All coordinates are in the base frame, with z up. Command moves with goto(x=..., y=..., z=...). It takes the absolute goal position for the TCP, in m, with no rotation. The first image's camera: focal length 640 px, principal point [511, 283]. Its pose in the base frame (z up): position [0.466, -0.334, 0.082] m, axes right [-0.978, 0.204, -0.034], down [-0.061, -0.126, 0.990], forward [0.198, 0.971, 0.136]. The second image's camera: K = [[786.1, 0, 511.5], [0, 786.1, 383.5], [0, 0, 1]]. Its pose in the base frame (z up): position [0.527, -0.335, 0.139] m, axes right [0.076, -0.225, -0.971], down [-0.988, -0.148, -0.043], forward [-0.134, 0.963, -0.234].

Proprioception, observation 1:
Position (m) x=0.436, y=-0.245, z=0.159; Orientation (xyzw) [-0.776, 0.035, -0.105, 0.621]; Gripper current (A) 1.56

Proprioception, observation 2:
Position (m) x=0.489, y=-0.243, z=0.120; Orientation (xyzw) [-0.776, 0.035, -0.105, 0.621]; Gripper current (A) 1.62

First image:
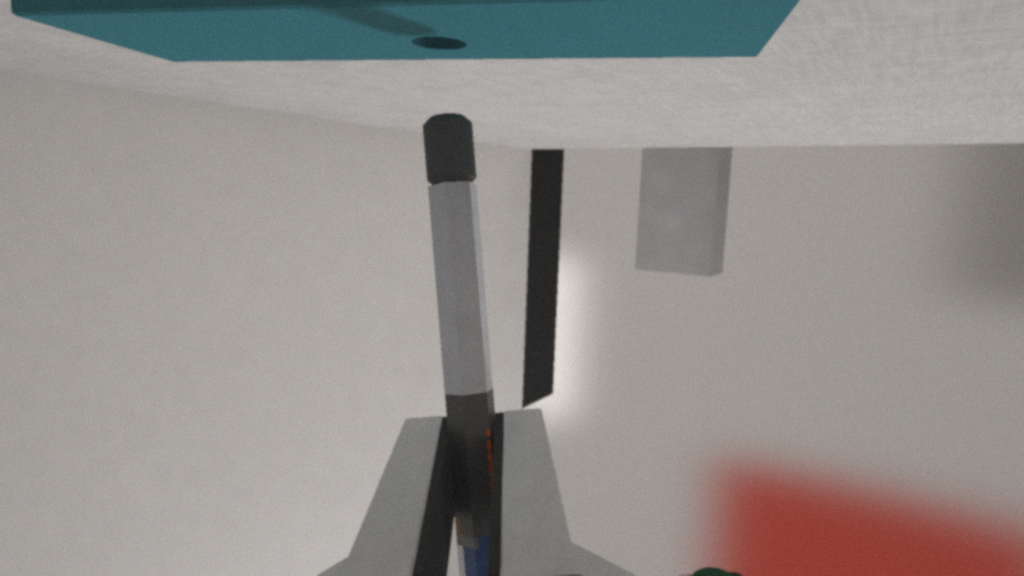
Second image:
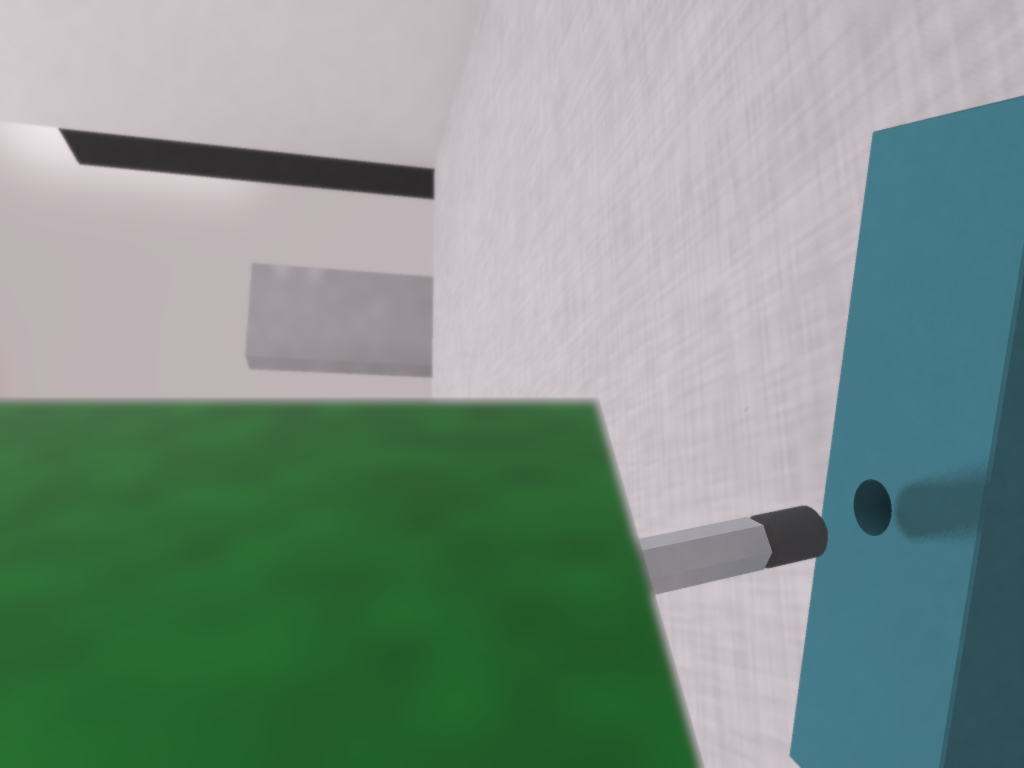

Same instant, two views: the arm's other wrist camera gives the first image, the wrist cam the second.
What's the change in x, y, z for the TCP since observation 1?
x=0.053, y=0.002, z=-0.039
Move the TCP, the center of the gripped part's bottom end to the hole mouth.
goto(x=0.491, y=-0.240, z=0.109)
